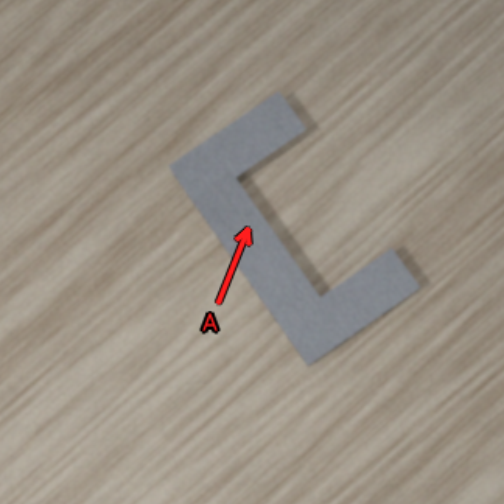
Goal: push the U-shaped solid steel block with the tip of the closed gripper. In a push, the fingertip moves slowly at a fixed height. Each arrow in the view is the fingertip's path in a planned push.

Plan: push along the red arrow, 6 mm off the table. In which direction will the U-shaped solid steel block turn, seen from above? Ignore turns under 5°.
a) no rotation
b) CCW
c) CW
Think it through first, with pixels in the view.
The push goes from (218, 302) to (247, 229).
In the view, it goes mostly up.
The center of mass is at (281, 238).
The push's line passes left of the center of mass.
Pushing up, left of the center of mass, turns it clockwise.
Answer: c
